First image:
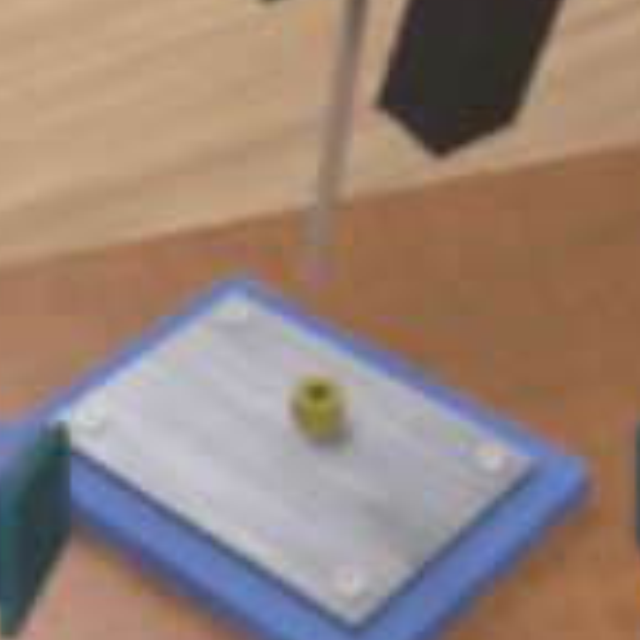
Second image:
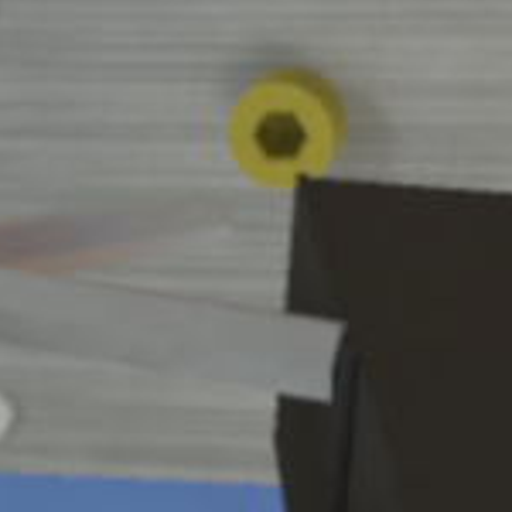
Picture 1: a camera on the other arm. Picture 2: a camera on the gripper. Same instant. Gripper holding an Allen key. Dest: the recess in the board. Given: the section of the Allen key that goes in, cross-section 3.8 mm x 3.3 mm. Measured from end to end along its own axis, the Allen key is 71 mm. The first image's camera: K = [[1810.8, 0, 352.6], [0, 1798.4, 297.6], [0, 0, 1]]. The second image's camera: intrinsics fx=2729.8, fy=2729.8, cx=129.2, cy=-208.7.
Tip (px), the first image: (312, 286)
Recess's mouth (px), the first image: (317, 391)
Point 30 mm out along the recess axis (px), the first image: (315, 247)
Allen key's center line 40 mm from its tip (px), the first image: (349, 48)
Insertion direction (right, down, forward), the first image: [0.00, 0.78, 0.63]
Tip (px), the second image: (209, 219)
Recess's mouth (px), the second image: (279, 136)
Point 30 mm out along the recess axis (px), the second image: (188, 246)
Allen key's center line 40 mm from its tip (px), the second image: (33, 247)
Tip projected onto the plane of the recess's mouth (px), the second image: (275, 141)
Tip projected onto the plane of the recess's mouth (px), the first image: (314, 391)
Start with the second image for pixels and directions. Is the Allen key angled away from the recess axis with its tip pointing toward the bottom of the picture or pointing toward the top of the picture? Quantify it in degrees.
Down, 13.7°
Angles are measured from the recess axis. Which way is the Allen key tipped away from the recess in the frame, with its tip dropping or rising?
dropping
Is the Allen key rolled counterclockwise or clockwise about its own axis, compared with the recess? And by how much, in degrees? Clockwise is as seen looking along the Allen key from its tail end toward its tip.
Clockwise, 7.6°
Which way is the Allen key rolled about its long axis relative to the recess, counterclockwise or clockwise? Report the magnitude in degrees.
Clockwise, 7.6°
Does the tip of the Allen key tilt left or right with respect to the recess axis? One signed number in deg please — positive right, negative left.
1.5
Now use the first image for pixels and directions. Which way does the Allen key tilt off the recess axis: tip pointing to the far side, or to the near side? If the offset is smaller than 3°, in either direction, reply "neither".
Near side
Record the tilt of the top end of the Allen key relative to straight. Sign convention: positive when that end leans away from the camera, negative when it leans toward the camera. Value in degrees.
10.8°
